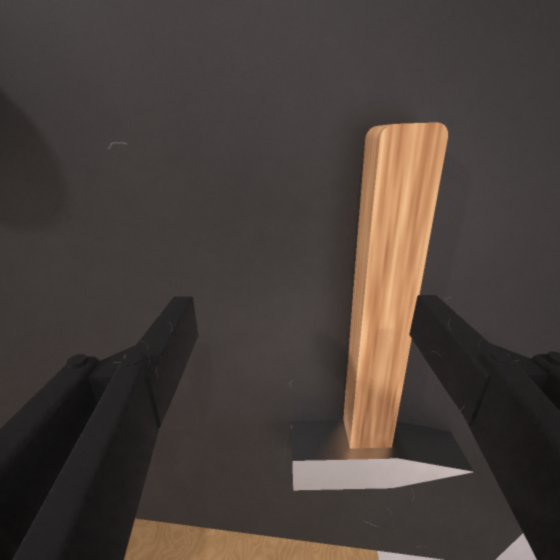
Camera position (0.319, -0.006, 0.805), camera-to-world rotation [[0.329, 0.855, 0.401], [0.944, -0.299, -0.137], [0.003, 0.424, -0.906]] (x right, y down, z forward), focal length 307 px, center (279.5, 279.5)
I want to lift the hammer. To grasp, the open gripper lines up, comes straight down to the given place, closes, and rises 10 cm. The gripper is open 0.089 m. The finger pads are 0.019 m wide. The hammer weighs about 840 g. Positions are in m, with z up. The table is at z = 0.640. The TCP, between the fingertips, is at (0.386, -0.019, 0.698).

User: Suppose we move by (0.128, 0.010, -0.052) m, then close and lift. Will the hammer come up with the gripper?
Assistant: Yes.
